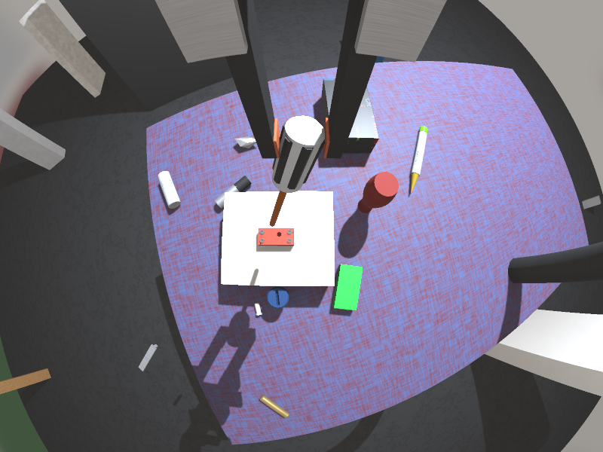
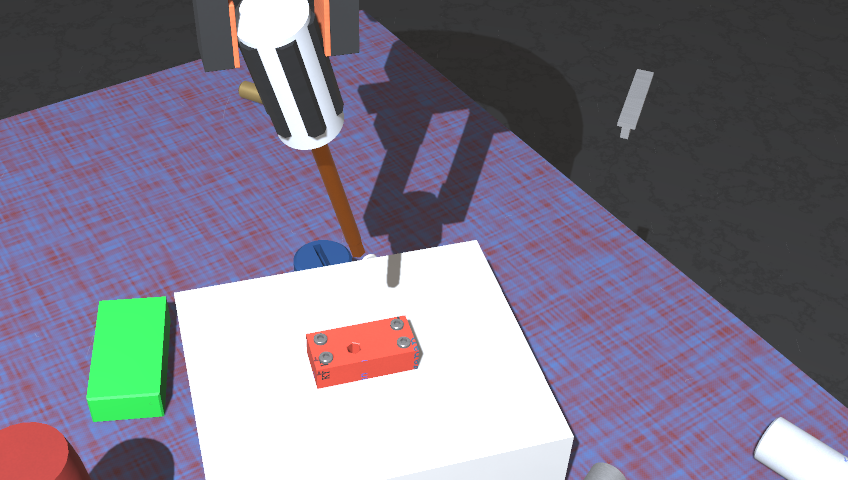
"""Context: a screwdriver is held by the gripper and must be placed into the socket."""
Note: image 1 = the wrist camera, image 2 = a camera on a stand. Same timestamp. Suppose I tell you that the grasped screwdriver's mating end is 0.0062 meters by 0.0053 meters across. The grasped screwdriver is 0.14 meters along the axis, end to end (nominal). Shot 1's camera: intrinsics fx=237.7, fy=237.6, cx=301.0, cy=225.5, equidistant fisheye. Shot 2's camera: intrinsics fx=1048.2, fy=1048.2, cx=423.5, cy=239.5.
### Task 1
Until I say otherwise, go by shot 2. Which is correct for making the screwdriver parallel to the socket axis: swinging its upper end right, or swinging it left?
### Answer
Right

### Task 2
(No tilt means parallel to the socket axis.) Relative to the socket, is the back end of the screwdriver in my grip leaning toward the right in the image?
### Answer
No

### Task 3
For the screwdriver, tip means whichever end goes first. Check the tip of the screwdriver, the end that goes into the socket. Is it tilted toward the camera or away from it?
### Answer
Away from it

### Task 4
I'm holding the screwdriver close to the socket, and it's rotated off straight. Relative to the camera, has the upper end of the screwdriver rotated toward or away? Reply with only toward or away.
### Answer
toward

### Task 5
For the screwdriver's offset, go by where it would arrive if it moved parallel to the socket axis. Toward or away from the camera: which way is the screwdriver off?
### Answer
Toward the camera
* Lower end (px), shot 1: (272, 224)
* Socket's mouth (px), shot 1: (279, 234)
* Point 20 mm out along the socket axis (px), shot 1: (277, 232)
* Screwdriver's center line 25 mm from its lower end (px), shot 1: (275, 214)
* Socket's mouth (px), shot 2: (353, 347)
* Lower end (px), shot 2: (358, 252)
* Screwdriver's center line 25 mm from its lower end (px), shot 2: (346, 218)
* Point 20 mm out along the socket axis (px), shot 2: (353, 316)
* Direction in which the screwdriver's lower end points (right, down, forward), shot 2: [0.14, 0.52, 0.84]
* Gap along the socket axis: 60.0 mm
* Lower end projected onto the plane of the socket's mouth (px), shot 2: (359, 351)
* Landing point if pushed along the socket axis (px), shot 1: (277, 232)

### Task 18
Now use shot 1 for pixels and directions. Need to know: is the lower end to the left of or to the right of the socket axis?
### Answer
Left

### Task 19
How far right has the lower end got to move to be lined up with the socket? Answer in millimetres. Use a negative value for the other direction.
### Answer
1.7

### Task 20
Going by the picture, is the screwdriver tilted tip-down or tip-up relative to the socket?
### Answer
tip-down

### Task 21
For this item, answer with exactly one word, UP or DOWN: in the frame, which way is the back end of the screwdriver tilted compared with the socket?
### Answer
UP

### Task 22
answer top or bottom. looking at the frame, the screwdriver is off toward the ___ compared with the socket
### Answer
top
